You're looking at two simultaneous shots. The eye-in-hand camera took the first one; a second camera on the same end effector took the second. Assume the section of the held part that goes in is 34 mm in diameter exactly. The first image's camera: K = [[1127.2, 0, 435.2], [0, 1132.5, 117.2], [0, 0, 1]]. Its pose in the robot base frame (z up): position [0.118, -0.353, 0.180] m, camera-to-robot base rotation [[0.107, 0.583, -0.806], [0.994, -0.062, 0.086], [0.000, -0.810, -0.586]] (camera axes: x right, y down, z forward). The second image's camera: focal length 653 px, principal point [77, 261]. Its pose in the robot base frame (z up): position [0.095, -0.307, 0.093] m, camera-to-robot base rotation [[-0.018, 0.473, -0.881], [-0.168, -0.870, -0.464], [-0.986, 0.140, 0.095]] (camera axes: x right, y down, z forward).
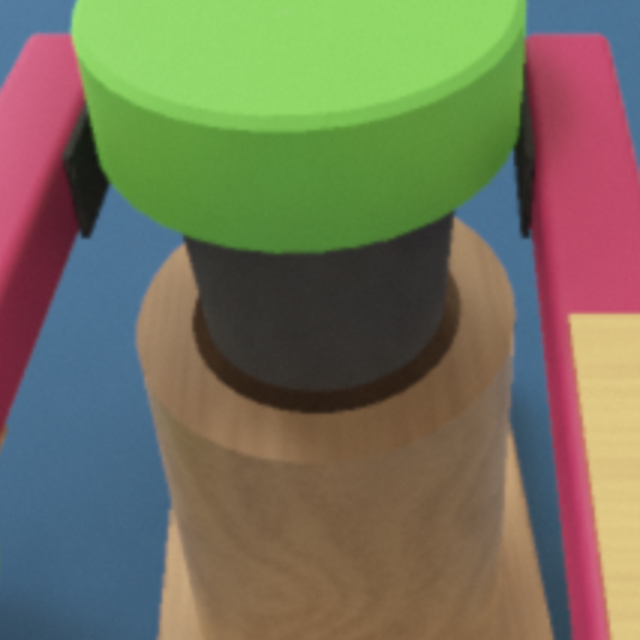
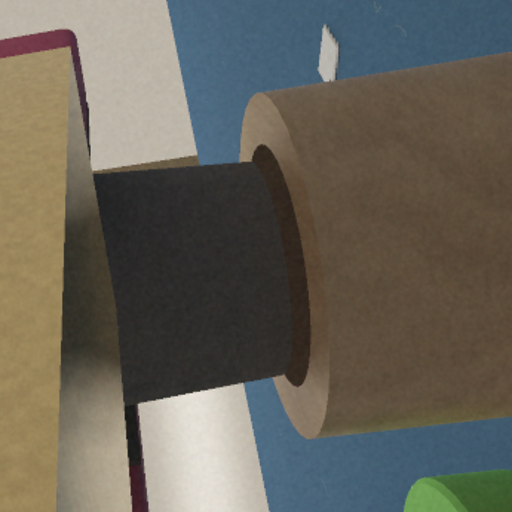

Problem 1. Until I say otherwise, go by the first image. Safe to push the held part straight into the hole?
Yes. It's lined up and straight, so guide it straight in.
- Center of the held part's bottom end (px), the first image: [326, 298]
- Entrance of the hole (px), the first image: [327, 306]
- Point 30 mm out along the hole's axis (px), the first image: [313, 119]
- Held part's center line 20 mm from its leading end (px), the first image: [316, 176]
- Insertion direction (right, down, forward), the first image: [0.00, 0.81, 0.59]
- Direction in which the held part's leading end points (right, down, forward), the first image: [0.00, 0.81, 0.59]
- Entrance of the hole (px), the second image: [274, 265]
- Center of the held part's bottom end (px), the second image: [263, 267]
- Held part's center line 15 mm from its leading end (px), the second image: [159, 282]
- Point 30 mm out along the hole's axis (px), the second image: [69, 293]
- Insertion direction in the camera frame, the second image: [0.99, -0.14, -0.10]
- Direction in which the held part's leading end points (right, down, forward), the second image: [0.99, -0.14, -0.10]
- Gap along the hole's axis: 1.7 mm
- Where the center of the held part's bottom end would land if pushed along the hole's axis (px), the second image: [275, 266]
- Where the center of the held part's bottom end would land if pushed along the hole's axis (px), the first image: [326, 307]
